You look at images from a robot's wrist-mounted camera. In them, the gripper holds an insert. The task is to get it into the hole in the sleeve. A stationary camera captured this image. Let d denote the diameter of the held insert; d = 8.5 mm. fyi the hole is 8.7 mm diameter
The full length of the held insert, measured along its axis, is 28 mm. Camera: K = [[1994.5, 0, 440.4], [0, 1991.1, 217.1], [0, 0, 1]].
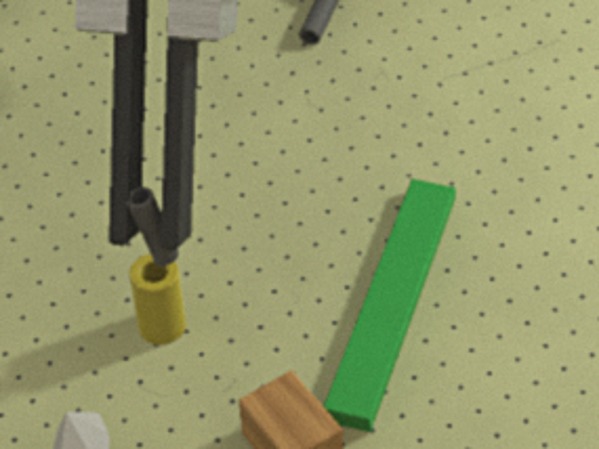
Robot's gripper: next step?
Swing the insert's top 11° right and 4° toward the camera, pivoting on its bottom. Shift the insert 4.5 mm left and 2.0 mm away from the camera. Then push it straight in.
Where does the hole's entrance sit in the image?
[153, 271]
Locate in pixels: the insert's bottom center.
[166, 255]
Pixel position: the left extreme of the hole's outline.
[140, 273]
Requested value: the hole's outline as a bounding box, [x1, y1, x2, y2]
[140, 260, 167, 281]
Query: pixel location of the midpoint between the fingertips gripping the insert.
[150, 242]
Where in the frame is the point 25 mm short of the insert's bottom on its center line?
[142, 203]
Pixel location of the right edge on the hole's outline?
[167, 269]
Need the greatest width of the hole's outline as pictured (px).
27 px
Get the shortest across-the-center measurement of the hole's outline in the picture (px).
21 px
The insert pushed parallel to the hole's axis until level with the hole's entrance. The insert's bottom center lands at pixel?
[168, 273]
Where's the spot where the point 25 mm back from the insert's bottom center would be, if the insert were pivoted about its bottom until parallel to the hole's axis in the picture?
[158, 203]
